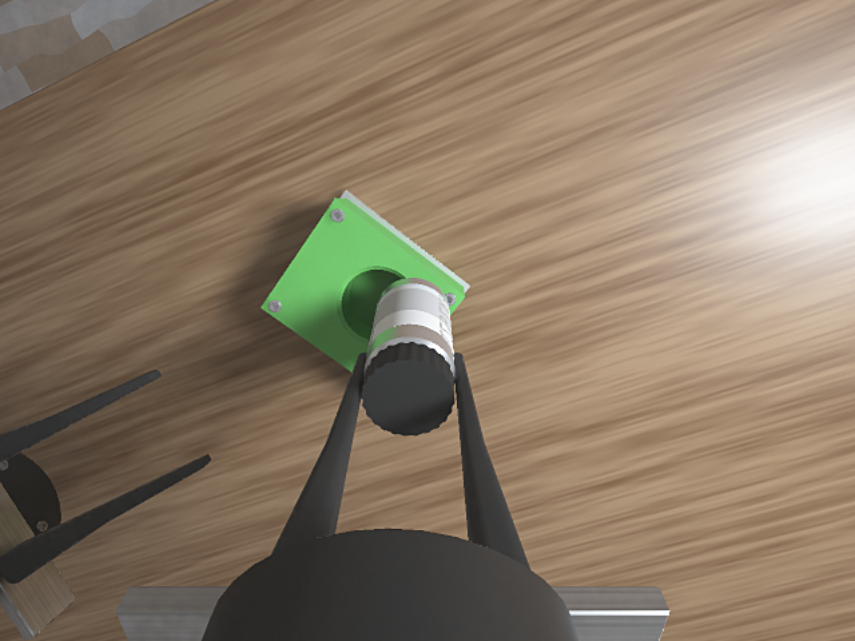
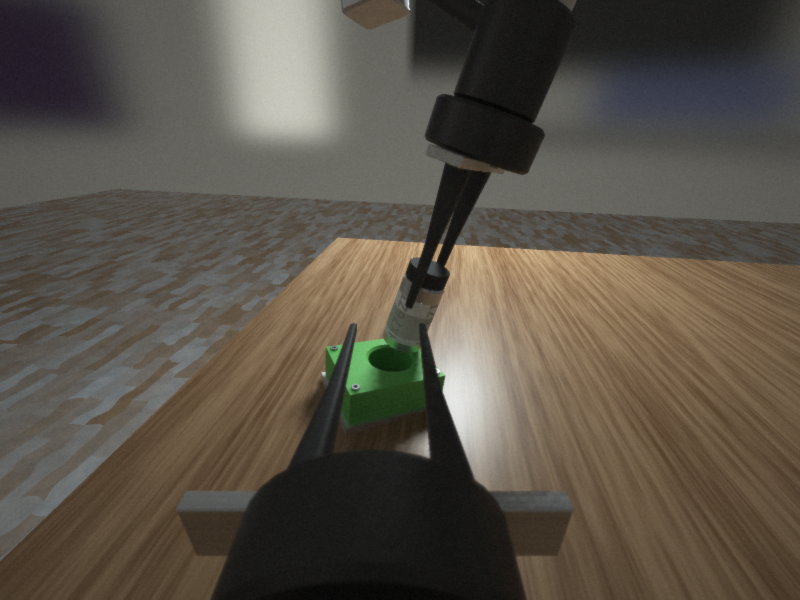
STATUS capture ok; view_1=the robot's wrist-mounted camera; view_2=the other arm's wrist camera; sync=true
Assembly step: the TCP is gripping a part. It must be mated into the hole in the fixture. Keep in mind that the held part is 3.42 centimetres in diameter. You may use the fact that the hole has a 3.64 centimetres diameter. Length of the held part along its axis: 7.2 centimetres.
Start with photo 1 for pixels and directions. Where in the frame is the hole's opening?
(377, 306)

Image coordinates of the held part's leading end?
(413, 309)

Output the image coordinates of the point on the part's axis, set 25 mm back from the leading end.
(411, 334)

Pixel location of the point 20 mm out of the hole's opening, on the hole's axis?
(371, 316)

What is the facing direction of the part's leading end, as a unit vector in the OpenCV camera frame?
[0.00, -0.45, 0.89]

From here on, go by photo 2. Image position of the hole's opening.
(390, 357)

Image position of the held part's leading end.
(401, 341)

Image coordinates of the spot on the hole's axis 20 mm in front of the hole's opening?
(392, 335)

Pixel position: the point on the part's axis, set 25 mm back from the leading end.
(410, 317)

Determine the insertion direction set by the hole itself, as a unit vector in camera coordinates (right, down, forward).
[-0.10, 0.91, 0.39]

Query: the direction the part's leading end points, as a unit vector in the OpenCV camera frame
[-0.31, 0.85, 0.43]

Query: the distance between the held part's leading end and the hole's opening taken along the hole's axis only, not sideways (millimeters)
6

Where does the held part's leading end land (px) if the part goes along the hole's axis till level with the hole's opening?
(400, 348)

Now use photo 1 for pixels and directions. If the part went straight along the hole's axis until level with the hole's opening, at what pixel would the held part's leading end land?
(414, 306)

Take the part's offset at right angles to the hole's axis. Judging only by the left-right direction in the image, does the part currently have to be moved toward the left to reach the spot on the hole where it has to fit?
Yes

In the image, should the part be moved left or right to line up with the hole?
Left

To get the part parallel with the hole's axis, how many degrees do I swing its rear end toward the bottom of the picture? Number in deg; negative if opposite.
-12.5

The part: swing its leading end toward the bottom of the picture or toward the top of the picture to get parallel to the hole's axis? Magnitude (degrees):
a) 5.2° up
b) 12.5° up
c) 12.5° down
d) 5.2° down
c

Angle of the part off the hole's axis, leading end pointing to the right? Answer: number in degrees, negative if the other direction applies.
-2.4

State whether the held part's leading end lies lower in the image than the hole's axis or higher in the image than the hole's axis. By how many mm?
0 mm

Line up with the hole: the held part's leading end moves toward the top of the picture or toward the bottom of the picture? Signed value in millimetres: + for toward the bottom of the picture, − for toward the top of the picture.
0

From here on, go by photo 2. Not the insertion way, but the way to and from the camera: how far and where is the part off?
16 mm too far from the camera
